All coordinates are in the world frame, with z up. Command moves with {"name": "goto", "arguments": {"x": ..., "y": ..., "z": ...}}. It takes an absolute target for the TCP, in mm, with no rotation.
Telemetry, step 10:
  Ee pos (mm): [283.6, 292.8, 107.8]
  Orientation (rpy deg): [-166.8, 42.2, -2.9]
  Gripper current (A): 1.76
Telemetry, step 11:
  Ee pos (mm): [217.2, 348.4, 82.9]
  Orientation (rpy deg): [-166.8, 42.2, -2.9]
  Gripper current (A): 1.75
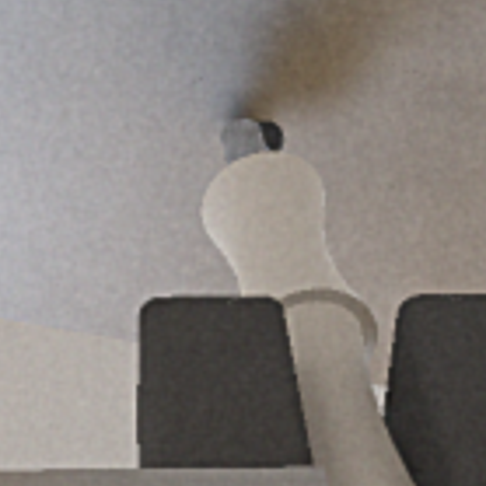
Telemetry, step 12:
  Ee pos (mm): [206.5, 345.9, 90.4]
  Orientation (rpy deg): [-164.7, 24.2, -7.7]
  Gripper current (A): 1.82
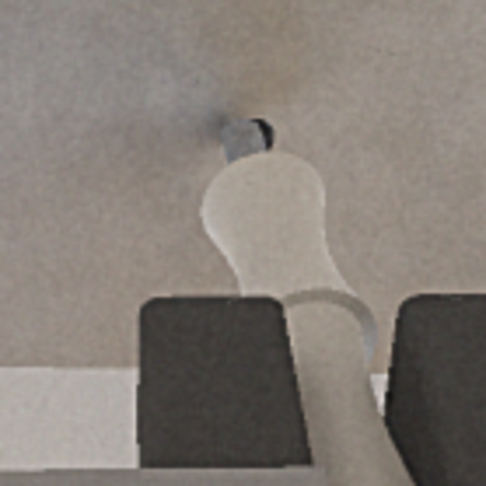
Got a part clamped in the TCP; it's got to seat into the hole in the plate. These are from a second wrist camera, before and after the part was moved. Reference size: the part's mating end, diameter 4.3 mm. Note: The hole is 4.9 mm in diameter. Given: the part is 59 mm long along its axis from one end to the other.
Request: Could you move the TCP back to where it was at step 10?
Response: {"name": "goto", "arguments": {"x": 283.6, "y": 292.8, "z": 107.8}}
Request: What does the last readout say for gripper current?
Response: 1.82 A
